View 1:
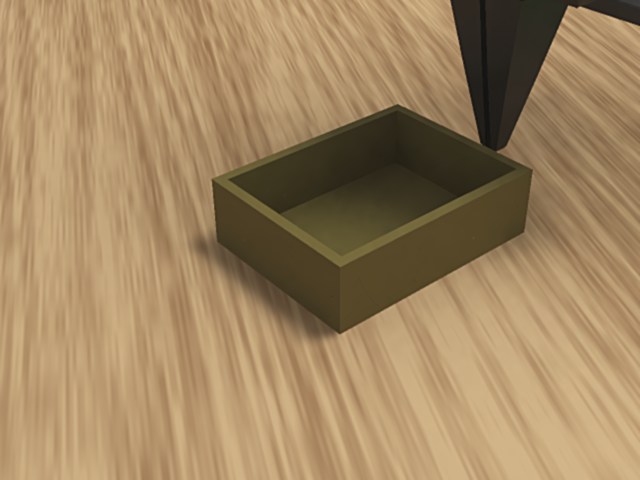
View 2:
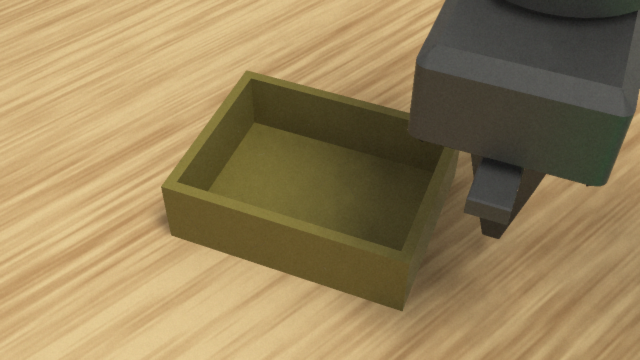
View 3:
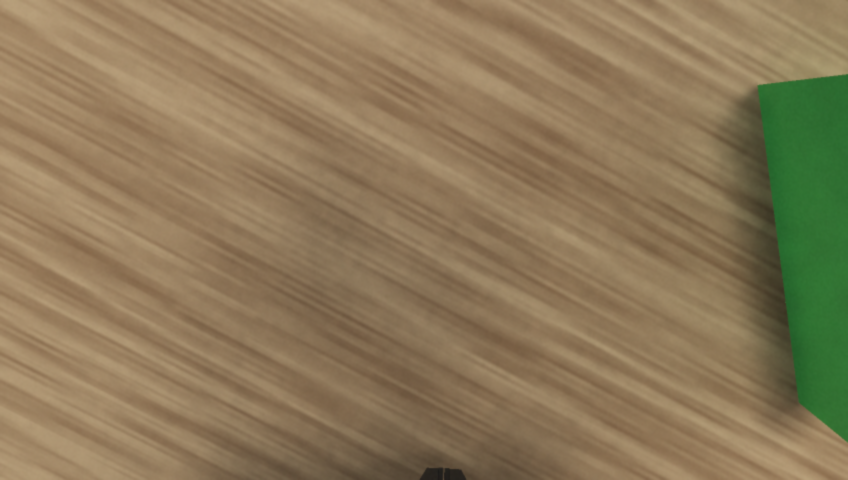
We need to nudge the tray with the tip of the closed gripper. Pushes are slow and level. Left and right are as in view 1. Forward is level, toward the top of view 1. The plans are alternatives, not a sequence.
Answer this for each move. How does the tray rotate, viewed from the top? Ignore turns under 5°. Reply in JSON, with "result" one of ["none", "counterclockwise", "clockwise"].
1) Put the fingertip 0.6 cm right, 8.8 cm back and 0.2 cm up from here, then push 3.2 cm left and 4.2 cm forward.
{"result": "counterclockwise"}
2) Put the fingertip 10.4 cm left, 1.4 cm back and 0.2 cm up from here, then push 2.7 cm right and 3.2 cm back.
{"result": "counterclockwise"}
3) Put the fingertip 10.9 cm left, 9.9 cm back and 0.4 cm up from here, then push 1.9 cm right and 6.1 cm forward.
{"result": "clockwise"}
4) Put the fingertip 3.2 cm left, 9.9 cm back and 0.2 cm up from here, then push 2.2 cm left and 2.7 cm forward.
{"result": "clockwise"}
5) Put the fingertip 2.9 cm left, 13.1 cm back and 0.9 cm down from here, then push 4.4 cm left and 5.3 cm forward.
{"result": "clockwise"}
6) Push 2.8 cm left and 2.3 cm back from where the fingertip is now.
{"result": "none"}
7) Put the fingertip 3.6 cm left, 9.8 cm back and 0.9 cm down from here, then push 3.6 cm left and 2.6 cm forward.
{"result": "clockwise"}
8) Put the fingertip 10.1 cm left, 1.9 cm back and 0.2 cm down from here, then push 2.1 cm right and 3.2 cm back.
{"result": "counterclockwise"}
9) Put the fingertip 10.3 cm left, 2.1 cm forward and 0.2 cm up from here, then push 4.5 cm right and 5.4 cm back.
{"result": "none"}
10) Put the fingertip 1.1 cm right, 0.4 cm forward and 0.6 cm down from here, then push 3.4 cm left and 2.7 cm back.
{"result": "none"}
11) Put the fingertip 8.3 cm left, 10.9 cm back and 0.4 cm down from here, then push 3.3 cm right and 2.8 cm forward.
{"result": "counterclockwise"}
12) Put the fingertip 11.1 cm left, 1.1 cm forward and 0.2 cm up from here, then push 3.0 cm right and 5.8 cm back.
{"result": "counterclockwise"}
